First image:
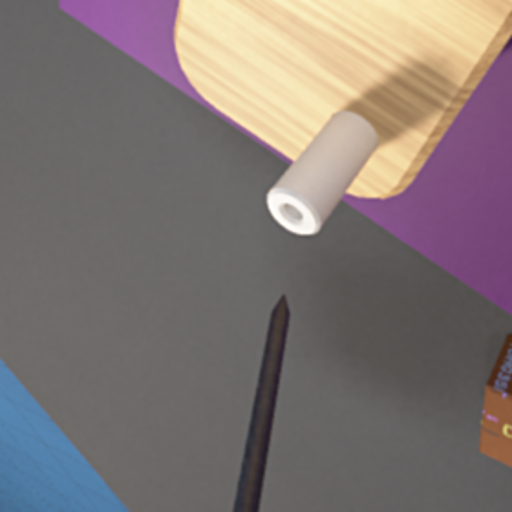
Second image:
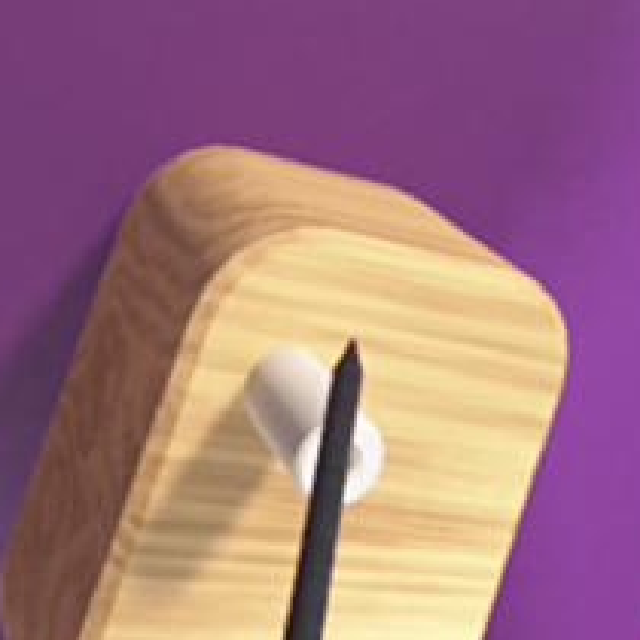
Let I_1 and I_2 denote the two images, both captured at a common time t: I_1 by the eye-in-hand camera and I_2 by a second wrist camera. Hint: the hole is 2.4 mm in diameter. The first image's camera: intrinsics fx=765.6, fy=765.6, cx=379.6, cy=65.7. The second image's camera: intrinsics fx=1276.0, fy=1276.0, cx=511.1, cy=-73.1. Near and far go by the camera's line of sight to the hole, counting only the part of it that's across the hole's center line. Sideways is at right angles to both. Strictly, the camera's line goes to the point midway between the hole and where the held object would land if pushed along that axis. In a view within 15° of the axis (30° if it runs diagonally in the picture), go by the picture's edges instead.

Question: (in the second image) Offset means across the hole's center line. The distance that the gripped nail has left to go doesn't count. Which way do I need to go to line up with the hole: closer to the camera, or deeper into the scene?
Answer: Deeper into the scene.
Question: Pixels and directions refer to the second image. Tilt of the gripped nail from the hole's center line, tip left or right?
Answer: right
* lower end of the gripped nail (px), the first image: (284, 295)
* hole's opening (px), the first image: (291, 214)
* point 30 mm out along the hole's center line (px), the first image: (81, 488)
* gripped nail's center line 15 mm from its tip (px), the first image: (264, 403)
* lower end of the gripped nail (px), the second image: (353, 340)
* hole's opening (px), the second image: (341, 464)
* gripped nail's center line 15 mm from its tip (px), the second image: (322, 525)
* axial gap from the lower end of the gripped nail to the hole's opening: 3.2 mm
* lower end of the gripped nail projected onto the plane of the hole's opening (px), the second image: (337, 323)
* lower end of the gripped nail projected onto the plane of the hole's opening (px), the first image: (299, 273)
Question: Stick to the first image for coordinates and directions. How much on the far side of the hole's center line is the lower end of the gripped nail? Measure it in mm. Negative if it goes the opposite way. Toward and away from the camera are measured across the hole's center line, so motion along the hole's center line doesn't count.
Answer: 9.0
